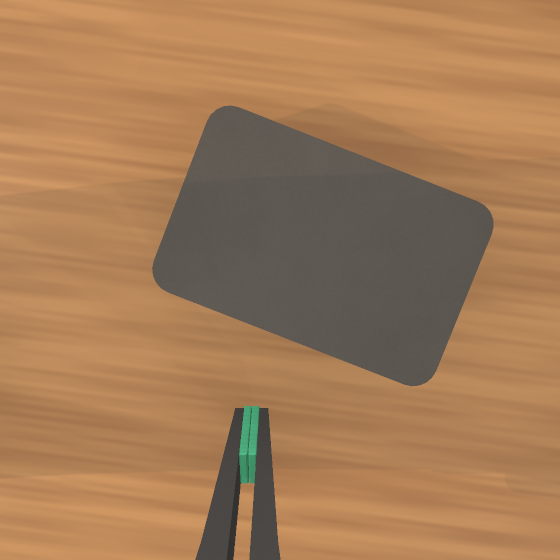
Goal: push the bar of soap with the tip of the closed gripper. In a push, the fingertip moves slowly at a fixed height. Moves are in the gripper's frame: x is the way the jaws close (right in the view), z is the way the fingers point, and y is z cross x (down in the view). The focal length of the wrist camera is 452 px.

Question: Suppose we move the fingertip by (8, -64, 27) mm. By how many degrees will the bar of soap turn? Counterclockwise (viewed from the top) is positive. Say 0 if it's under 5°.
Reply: -32

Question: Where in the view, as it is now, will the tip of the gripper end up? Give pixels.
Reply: (275, 216)
